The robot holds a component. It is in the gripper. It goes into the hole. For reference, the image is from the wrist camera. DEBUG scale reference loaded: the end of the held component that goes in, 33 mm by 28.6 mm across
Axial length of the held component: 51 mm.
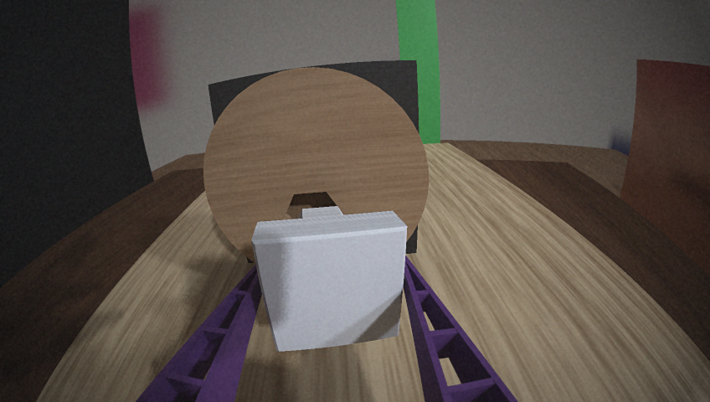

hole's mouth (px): (313, 218)
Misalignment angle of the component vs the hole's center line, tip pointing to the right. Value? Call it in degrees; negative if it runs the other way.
-8.2
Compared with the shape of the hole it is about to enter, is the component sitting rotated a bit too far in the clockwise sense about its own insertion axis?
Yes
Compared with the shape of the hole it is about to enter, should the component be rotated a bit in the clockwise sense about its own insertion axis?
No
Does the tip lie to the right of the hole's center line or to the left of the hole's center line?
right
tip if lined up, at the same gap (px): (309, 235)
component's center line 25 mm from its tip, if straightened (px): (316, 265)
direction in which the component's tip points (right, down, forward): [-0.19, -0.30, 0.93]
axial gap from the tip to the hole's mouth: 17.9 mm
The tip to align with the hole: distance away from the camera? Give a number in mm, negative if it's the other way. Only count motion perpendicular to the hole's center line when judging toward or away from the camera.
1.8
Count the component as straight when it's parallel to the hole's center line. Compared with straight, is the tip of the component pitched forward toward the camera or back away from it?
The tip is pitched back away from the camera.
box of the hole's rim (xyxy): [284, 192, 343, 242]
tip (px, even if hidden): (321, 234)
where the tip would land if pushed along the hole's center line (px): (324, 217)
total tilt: 11.6 degrees
